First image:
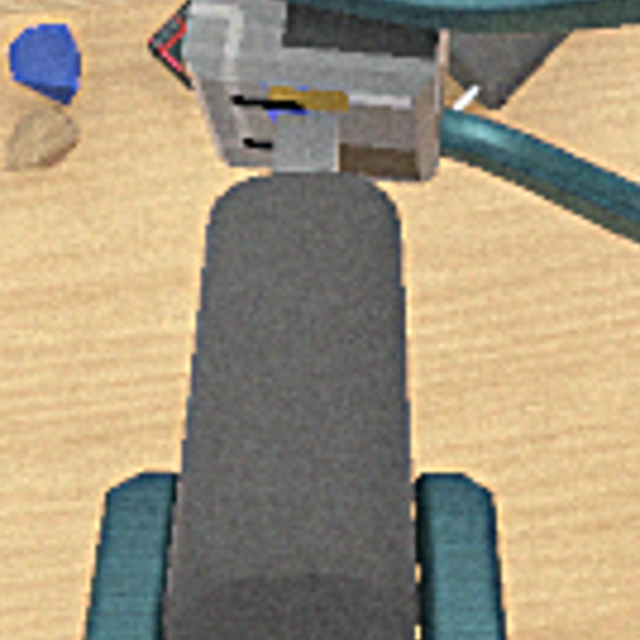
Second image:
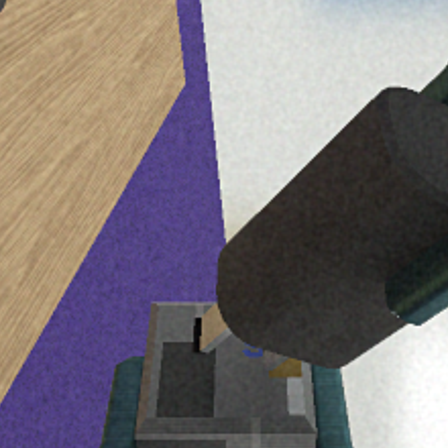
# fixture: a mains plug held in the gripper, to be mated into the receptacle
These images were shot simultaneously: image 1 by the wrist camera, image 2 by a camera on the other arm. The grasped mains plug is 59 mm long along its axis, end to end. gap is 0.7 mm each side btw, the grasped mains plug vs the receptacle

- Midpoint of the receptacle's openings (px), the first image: (273, 125)
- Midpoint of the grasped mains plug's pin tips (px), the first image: (311, 164)
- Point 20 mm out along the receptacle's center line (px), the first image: (244, 313)
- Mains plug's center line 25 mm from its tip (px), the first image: (306, 342)
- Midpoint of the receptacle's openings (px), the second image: (235, 335)
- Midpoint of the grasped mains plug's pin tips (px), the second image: (235, 344)
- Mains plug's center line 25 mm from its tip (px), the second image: (316, 278)
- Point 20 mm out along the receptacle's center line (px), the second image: (235, 260)
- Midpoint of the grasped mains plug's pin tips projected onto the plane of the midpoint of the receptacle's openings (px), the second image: (235, 357)
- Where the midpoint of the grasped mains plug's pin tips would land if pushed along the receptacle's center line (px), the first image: (316, 129)
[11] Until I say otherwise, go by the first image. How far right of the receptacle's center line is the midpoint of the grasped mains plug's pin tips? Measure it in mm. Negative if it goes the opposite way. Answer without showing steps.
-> 4.6
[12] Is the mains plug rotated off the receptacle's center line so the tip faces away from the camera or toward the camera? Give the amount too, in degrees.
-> Away, 31°
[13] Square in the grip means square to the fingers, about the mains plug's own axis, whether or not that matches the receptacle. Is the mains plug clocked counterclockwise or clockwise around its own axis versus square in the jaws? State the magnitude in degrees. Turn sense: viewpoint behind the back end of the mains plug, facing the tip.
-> Counterclockwise, 4°
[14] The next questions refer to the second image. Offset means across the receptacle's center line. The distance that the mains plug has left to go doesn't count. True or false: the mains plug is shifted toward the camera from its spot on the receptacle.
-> True
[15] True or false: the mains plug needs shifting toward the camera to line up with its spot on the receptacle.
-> False
